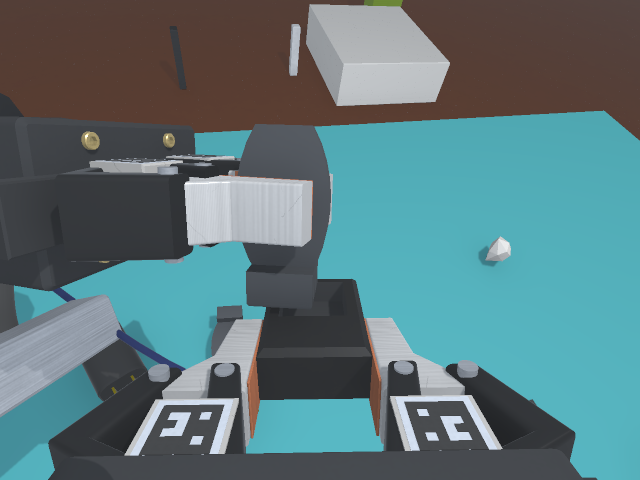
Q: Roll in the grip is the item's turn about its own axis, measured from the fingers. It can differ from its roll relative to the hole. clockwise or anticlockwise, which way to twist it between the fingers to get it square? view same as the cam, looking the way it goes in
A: clockwise
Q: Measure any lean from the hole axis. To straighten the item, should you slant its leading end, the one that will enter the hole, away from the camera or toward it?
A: away
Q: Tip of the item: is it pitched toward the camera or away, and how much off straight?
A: Toward, 7°
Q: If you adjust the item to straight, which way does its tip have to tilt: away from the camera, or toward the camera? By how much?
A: Away from the camera, 7 degrees
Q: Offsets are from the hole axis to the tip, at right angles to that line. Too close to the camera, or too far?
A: Too close.
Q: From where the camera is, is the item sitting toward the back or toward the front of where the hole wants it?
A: front
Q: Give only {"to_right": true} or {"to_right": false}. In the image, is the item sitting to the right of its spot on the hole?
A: {"to_right": false}
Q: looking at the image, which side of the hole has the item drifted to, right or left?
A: left
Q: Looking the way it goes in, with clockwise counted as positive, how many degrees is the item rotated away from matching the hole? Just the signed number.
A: +5
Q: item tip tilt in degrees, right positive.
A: -2
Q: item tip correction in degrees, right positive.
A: 2
